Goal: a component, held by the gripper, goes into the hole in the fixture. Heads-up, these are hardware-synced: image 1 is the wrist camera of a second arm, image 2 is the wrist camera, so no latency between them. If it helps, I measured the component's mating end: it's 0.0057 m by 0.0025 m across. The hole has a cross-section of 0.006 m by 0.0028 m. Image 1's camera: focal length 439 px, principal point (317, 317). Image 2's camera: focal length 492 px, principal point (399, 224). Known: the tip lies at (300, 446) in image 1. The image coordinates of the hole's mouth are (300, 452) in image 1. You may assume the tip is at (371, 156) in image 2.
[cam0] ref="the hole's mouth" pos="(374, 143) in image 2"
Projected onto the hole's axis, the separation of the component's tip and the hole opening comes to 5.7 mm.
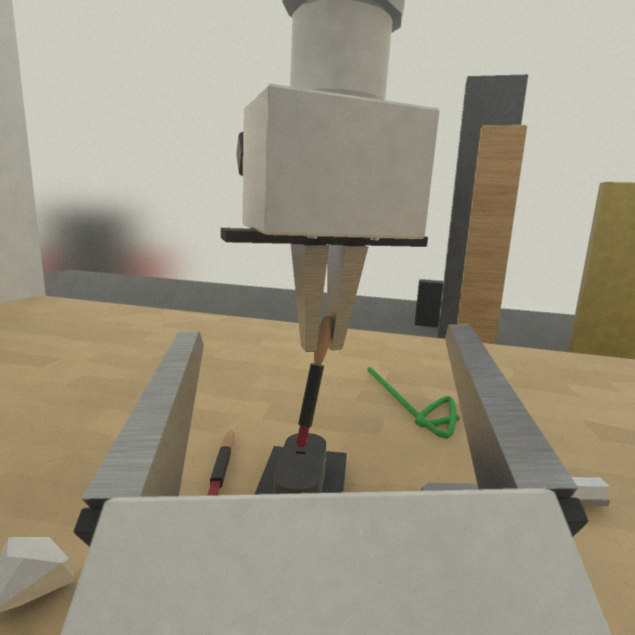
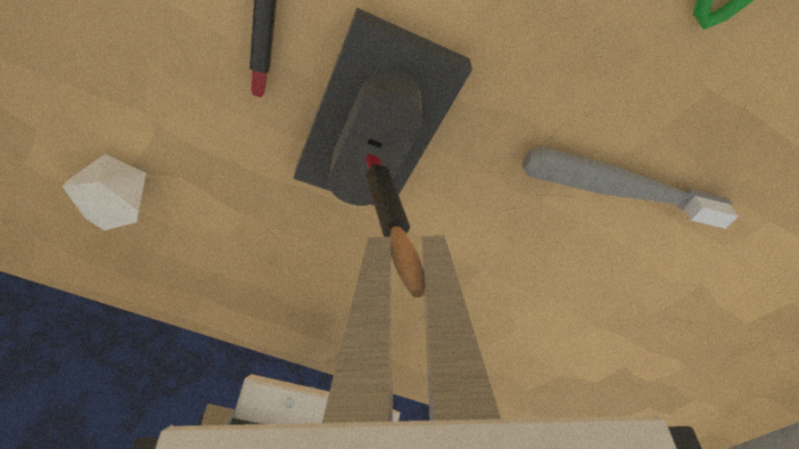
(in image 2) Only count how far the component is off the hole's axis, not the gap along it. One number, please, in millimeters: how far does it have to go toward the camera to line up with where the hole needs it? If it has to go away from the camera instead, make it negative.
+2 mm

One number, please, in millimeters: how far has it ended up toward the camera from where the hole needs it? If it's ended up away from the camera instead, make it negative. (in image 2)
-2 mm

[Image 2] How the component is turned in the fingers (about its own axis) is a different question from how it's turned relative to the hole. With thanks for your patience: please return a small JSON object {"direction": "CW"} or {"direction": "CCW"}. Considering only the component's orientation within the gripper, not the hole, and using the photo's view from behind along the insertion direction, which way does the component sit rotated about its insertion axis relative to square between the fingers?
{"direction": "CW"}

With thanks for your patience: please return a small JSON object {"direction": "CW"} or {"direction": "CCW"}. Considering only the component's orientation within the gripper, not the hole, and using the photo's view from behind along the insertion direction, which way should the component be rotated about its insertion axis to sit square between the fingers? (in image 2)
{"direction": "CCW"}

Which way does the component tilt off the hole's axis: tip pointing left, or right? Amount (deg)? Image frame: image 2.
Left, 11°

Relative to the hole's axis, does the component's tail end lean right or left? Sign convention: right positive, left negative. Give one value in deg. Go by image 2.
11

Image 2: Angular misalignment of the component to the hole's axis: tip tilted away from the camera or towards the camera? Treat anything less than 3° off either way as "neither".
Away

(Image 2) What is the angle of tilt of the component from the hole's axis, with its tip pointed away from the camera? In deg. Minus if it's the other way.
8

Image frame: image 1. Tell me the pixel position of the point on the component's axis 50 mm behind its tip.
(317, 364)

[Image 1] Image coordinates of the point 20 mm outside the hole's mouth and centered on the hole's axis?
(301, 422)

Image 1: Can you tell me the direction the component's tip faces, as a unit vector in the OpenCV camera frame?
[-0.20, 0.98, 0.07]

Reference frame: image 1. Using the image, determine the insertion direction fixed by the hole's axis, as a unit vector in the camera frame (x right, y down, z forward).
[-0.04, 0.97, 0.24]

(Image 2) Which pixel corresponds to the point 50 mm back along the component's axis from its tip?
(396, 230)

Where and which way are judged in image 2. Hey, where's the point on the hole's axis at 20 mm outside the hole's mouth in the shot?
(372, 173)

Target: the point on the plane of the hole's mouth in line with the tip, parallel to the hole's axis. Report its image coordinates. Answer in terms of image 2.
(372, 148)

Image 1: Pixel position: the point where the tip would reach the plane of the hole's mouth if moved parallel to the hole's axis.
(300, 455)

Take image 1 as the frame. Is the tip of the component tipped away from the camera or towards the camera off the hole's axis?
Towards
